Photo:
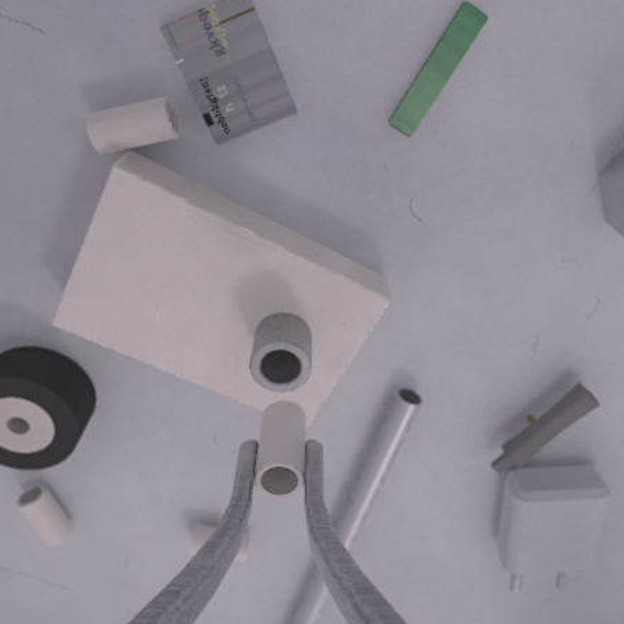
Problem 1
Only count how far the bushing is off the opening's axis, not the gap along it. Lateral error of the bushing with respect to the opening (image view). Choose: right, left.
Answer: Right

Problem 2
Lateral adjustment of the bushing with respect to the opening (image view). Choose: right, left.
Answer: Left
